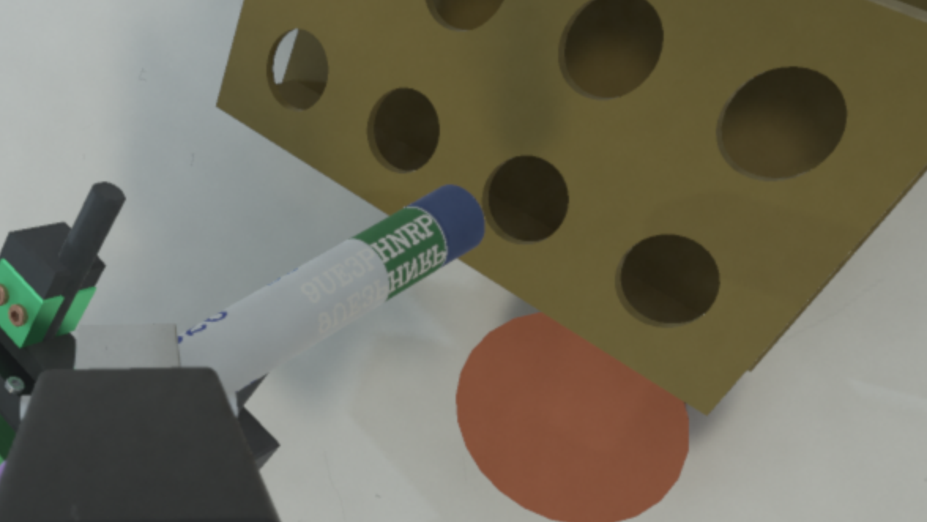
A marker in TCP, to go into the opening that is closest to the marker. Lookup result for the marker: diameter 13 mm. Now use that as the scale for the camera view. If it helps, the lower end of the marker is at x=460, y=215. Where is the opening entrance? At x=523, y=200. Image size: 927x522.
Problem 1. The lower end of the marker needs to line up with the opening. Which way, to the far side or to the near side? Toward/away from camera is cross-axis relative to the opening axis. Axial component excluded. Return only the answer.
Near side
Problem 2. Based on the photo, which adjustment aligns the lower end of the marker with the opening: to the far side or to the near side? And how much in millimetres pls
2.4 mm to the near side
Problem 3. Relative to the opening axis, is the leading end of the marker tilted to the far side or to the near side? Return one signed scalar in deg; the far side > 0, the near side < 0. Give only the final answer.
-17
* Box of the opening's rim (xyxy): [482, 155, 568, 244]
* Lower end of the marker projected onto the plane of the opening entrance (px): x=508, y=194
